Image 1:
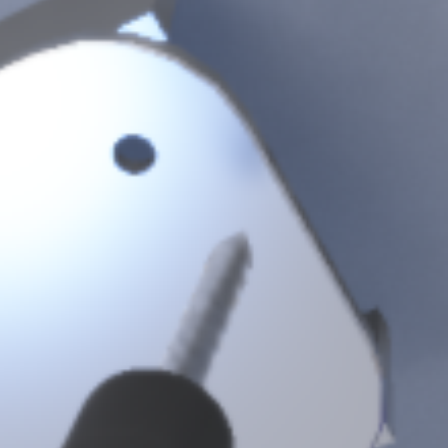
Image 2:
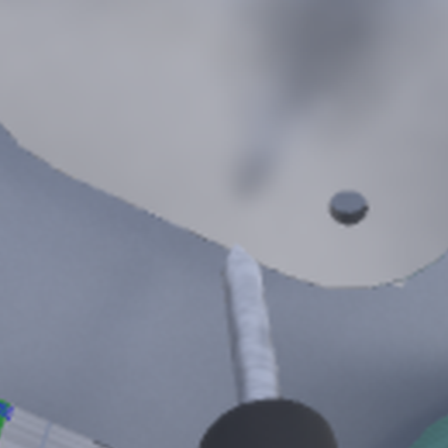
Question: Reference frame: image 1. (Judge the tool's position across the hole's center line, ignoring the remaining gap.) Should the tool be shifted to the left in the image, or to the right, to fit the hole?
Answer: It should be shifted to the left.
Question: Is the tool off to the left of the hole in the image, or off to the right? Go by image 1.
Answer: It's off to the right.
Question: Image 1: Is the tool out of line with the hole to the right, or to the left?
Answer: right
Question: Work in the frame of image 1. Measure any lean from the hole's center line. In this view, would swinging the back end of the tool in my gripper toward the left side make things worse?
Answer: Yes
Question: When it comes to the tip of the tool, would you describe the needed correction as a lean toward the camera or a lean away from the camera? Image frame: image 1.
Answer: Toward
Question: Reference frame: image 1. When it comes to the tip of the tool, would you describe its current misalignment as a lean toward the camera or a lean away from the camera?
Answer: Away
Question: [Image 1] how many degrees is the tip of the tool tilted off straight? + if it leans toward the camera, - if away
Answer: -3°
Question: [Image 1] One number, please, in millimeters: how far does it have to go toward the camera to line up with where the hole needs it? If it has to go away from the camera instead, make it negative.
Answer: +3.2 mm
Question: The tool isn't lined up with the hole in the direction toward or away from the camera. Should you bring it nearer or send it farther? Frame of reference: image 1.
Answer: Nearer
